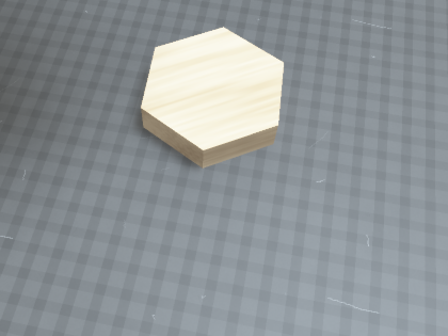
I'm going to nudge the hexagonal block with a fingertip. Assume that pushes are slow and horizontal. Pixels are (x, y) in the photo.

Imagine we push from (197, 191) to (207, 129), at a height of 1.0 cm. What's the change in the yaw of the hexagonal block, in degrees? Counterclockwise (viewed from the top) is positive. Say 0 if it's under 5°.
0
